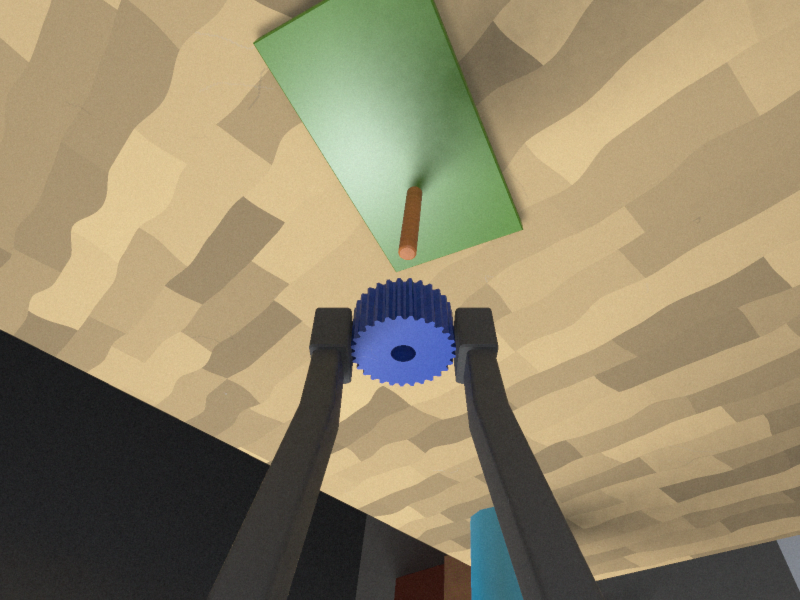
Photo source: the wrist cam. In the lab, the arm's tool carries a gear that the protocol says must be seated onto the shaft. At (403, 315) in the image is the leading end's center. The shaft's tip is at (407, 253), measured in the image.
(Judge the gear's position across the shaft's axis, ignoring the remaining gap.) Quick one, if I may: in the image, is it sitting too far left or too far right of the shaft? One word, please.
right
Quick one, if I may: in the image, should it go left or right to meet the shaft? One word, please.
left
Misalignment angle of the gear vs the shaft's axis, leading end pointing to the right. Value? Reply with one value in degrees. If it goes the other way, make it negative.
-4.8
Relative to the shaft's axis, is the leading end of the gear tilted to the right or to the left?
Left
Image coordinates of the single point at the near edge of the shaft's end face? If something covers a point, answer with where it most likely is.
(407, 247)
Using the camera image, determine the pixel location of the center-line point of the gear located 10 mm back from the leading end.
(403, 341)
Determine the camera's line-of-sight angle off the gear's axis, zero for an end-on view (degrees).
44.3°
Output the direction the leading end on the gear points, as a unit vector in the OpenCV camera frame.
[0.00, -0.68, 0.74]
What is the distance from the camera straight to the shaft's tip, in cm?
16.7 cm
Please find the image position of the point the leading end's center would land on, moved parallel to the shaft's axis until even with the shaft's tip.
(410, 253)
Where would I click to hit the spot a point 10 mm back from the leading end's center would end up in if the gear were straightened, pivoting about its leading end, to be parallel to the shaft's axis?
(400, 340)
